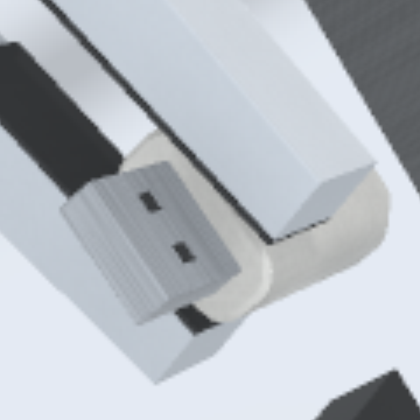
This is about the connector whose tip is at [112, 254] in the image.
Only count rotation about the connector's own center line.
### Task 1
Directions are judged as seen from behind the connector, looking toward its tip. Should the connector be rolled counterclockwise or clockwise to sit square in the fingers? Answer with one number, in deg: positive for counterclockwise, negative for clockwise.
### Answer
-10
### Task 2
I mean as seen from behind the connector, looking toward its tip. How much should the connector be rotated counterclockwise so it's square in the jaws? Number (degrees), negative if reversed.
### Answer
-10
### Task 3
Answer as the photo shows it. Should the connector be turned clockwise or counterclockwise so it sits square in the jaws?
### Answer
counterclockwise
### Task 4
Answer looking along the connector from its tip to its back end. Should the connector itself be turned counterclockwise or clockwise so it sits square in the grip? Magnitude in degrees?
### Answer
counterclockwise, 10°
